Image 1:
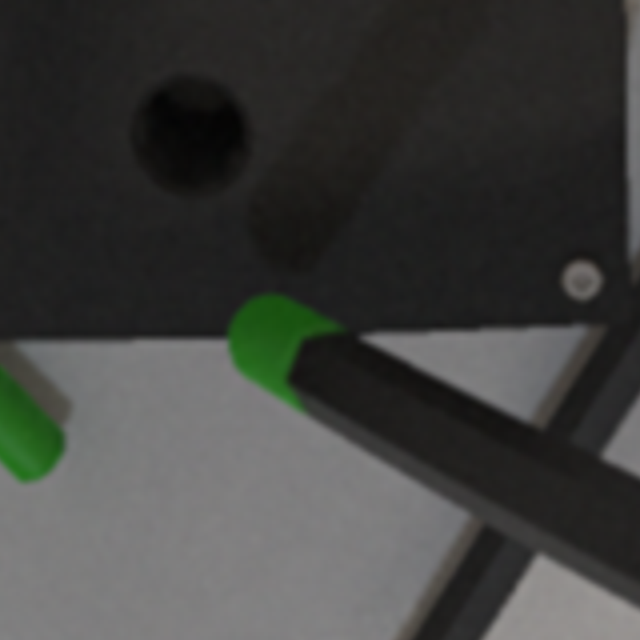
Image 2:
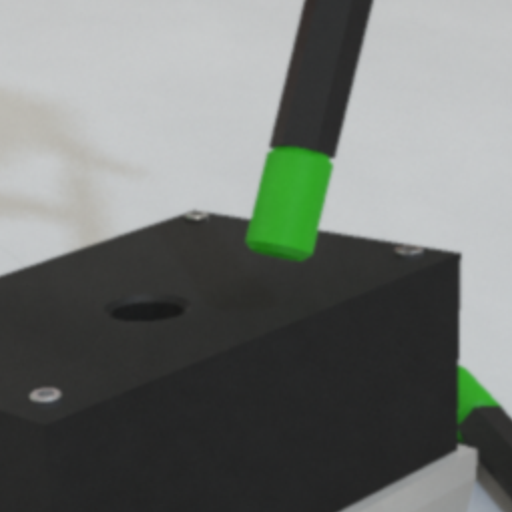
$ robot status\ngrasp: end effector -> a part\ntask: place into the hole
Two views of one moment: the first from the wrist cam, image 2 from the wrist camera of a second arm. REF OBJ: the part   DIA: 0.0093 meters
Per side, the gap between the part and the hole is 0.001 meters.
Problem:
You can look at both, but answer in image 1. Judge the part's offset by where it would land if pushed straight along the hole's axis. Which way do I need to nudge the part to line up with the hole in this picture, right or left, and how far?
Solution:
Left, 11.4 mm

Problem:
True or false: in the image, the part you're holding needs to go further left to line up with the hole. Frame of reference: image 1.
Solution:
True

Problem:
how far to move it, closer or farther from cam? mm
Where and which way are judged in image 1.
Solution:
closer, 16.6 mm

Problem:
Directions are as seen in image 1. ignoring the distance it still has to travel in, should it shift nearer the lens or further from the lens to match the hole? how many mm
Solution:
nearer the lens, 16.6 mm

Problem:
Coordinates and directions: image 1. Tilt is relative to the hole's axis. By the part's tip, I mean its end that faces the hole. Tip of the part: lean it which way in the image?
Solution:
Right

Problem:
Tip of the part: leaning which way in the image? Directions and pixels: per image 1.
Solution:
Left

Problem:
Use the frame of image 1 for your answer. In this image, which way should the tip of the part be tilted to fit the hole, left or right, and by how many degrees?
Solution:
Right, 25 degrees

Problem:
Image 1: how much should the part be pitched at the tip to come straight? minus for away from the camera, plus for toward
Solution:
+9°

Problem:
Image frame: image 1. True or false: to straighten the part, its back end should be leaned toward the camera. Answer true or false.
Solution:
false
